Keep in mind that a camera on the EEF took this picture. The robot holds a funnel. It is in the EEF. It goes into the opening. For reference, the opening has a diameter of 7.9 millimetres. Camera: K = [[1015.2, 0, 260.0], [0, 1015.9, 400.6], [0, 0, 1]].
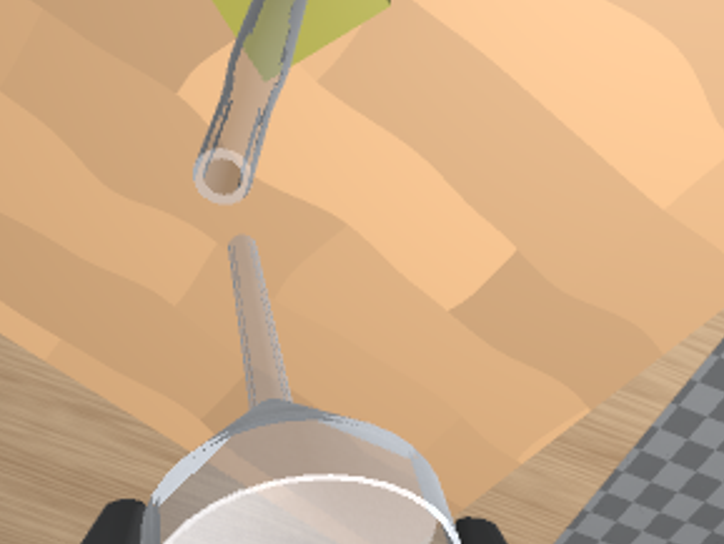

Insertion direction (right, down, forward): [0.11, -0.61, 0.79]
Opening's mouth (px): (222, 176)
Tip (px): (242, 246)
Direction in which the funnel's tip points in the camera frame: [-0.11, -0.63, 0.77]
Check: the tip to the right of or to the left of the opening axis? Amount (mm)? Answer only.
Right, 7 mm
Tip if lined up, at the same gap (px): (201, 241)
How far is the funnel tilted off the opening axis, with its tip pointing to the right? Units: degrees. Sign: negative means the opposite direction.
-12.5
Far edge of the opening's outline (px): (217, 193)
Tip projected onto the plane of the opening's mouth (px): (259, 181)
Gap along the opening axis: 27 mm
